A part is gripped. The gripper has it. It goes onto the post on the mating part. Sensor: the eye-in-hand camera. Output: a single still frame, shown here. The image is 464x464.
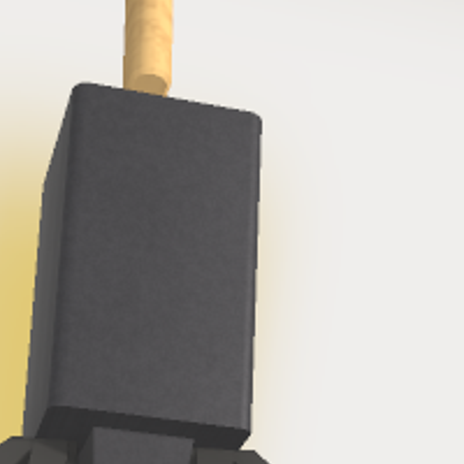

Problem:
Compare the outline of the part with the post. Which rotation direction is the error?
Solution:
Counterclockwise
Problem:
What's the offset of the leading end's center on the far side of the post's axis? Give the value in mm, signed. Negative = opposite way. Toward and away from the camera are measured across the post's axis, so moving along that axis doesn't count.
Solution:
-2
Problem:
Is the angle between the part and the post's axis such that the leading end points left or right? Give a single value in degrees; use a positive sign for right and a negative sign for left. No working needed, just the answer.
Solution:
2
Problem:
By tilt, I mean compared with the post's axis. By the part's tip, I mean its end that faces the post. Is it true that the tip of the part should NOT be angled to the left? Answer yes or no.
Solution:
no
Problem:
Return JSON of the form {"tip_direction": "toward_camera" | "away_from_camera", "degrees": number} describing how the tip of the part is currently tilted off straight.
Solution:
{"tip_direction": "toward_camera", "degrees": 8}
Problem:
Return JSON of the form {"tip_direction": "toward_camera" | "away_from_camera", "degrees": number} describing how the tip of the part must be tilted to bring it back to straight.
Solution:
{"tip_direction": "away_from_camera", "degrees": 8}
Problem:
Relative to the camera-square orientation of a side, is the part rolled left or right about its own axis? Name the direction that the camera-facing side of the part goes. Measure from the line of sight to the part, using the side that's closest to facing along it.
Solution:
right
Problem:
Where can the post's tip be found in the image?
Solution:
(146, 95)
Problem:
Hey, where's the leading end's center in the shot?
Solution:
(148, 152)
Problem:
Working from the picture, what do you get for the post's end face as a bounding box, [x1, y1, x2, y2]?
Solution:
[121, 70, 171, 119]
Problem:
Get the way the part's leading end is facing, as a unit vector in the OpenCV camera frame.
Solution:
[0.03, -0.95, 0.33]
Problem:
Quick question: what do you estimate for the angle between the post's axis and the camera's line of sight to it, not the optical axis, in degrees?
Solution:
50
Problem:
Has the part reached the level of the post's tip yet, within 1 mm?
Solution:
no
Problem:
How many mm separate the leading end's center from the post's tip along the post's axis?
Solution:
7 mm
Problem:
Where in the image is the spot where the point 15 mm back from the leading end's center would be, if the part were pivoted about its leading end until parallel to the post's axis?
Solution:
(143, 317)
